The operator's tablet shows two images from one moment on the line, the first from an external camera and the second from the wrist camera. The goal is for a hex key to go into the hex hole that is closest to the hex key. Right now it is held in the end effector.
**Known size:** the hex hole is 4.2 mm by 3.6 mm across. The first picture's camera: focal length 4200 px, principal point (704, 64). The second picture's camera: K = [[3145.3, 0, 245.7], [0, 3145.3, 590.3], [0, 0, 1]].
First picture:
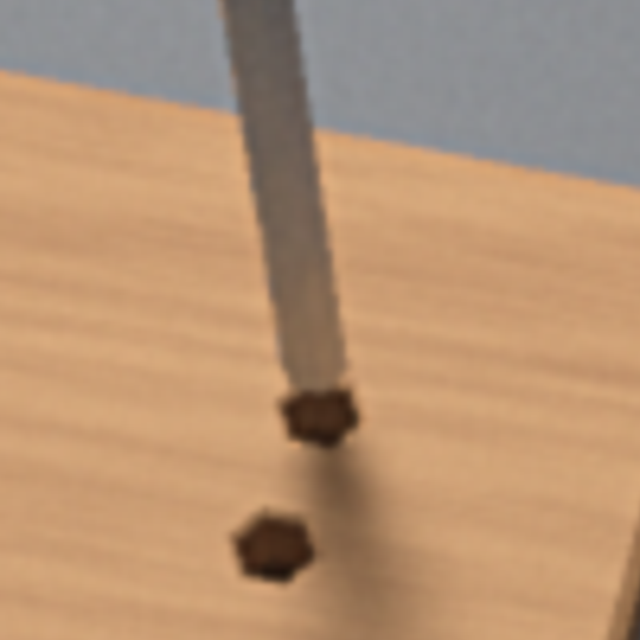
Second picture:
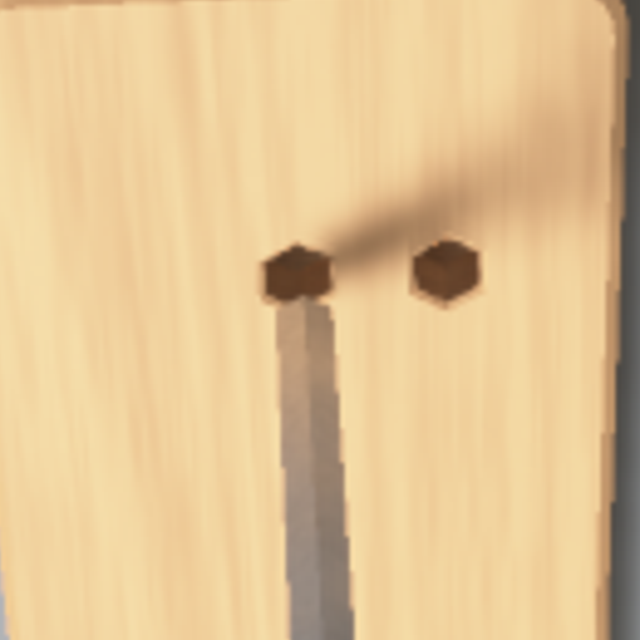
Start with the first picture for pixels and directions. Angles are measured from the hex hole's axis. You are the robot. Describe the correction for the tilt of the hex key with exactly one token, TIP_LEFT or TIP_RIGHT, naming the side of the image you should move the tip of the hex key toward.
TIP_LEFT

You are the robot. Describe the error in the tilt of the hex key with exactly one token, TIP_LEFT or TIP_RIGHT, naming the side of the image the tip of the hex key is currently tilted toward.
TIP_RIGHT

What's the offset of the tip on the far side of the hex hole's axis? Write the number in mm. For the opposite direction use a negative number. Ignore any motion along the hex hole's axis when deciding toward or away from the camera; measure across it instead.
-0.2

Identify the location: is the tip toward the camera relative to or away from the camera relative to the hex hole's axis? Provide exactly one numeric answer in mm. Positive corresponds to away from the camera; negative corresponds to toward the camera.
-0.2

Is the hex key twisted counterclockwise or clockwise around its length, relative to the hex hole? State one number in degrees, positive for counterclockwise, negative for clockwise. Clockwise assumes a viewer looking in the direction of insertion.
0
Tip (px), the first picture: (314, 367)
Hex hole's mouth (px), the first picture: (320, 412)
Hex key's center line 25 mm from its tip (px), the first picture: (262, 39)
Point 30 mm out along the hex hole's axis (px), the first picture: (283, 25)
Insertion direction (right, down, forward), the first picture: [-0.02, 0.63, 0.77]
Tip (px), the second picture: (304, 320)
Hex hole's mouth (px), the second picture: (298, 279)
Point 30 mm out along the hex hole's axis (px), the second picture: (315, 620)
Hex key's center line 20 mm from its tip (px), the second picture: (317, 557)
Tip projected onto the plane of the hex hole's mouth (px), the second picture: (302, 279)
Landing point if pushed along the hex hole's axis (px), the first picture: (319, 415)

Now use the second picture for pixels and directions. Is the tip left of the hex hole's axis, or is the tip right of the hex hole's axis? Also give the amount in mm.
Right, 0.2 mm
